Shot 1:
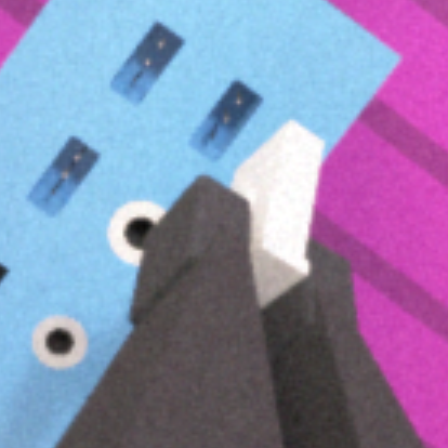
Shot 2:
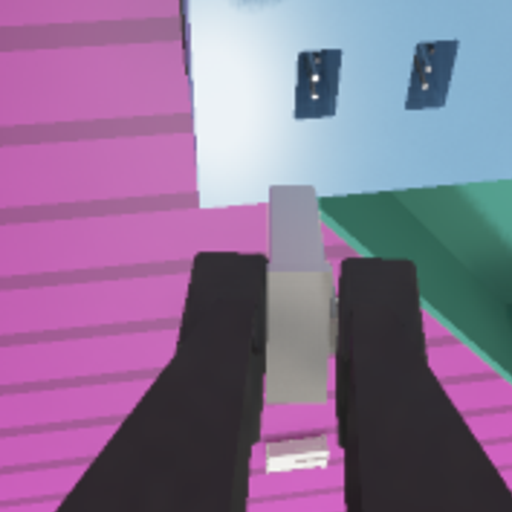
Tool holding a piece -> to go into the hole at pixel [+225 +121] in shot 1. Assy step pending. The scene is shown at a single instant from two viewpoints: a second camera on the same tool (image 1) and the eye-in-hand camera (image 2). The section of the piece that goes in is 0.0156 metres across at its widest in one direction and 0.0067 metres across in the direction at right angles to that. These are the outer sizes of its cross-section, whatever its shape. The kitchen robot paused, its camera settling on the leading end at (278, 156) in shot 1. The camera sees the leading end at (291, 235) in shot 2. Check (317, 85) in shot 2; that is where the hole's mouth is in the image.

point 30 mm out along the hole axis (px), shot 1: (221, 164)
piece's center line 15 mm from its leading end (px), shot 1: (262, 226)
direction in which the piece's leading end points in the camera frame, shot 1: [0.21, -0.54, 0.82]
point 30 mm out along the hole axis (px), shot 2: (353, 245)
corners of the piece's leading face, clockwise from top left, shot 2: (268, 184), (315, 184), (312, 284), (266, 284)
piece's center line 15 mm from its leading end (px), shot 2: (294, 288)
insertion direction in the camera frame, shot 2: [-0.14, -0.69, 0.71]
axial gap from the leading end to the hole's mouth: 24.0 mm
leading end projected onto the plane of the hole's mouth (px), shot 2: (269, 110)
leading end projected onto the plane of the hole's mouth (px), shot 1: (272, 123)

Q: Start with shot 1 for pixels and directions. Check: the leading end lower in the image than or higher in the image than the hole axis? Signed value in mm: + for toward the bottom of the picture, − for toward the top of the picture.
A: 0.4

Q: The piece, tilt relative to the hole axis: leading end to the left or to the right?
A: right

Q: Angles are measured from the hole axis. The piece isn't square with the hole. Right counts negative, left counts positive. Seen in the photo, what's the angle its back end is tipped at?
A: 12°

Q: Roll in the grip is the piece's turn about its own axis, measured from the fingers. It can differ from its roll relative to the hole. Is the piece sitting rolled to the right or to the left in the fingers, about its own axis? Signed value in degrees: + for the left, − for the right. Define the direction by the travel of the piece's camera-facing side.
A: 0

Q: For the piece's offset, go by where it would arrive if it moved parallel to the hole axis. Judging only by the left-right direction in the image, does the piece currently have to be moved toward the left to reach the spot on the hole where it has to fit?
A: Yes

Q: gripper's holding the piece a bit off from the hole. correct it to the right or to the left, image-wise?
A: to the left

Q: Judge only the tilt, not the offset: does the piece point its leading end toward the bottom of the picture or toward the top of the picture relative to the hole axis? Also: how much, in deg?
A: 28 degrees up

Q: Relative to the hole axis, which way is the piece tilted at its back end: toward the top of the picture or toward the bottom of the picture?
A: down

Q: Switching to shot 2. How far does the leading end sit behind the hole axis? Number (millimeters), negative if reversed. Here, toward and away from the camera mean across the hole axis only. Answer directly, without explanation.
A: 3.7

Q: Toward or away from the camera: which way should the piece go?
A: Toward the camera
